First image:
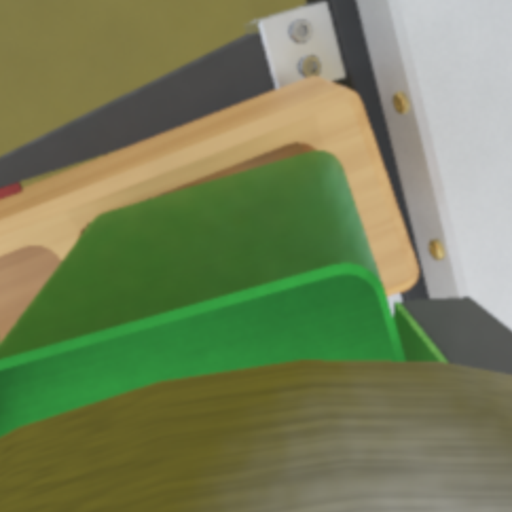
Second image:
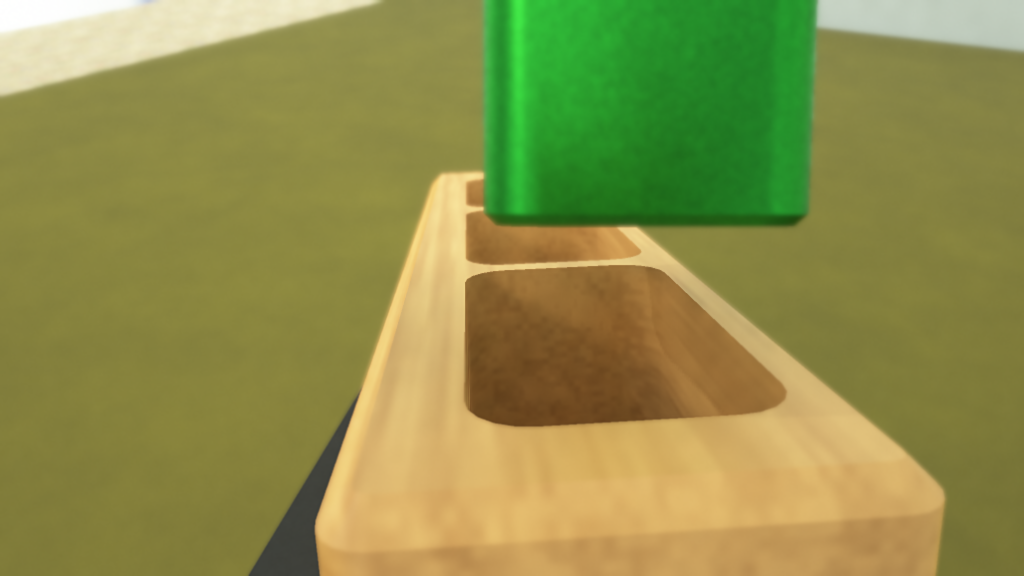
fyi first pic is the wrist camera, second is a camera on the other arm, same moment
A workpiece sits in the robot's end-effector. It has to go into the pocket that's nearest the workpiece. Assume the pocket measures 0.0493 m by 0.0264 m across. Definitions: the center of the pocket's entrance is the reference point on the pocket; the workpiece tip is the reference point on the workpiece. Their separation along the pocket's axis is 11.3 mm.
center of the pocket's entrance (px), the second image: [588, 321]
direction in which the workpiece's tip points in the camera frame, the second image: [0.00, 0.99, 0.11]
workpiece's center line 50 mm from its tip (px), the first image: [211, 331]
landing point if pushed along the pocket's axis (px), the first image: [220, 231]
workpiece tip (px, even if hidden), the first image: [227, 245]

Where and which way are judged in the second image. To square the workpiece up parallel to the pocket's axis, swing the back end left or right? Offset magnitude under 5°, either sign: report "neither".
neither

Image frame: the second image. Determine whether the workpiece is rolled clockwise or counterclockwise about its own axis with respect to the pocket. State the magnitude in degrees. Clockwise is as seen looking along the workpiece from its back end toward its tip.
clockwise, 3°
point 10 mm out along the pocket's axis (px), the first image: [222, 258]

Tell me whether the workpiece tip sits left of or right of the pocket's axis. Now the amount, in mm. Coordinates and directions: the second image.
right, 2 mm

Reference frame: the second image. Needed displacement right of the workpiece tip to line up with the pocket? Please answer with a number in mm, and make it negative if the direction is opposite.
-2
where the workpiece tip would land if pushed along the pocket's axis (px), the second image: [612, 325]
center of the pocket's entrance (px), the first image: [216, 245]

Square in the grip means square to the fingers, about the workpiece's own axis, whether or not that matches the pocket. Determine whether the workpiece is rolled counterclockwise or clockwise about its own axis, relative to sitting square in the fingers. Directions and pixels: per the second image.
counterclockwise

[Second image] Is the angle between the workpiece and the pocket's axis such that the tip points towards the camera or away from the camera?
towards

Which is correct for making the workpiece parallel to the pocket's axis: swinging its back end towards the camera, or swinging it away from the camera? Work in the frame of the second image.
towards

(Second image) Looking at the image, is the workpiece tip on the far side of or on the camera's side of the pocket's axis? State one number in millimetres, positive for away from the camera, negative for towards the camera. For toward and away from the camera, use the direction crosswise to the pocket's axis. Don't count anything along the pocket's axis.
-1

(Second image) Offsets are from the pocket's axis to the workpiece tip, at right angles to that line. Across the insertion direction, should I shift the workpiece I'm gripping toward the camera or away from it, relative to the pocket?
I should shift it away from the camera.
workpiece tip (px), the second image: [611, 218]
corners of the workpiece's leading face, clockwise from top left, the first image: [87, 221], [332, 149], [367, 268], [126, 337]
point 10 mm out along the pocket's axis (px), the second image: [587, 229]

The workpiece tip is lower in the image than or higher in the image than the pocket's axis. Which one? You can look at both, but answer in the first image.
higher

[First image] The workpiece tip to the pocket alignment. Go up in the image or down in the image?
down

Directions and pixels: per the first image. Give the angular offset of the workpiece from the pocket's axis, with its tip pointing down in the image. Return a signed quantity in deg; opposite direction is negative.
-1
